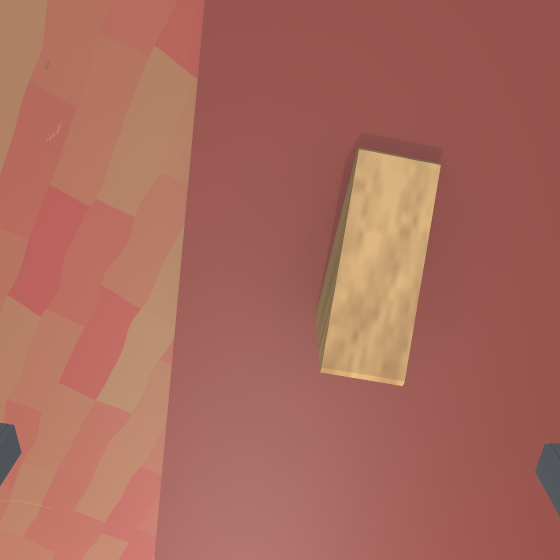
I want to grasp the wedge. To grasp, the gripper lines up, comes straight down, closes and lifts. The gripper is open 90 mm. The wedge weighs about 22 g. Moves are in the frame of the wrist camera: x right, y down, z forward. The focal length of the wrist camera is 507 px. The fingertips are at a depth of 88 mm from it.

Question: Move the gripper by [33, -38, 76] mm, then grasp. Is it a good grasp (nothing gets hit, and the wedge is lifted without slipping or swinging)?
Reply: No

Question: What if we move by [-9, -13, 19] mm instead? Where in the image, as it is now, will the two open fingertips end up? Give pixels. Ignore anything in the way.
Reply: [20, 346] and [447, 361]

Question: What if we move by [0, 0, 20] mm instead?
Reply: [66, 409] and [491, 424]

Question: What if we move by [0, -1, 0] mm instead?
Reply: [18, 430] and [539, 449]
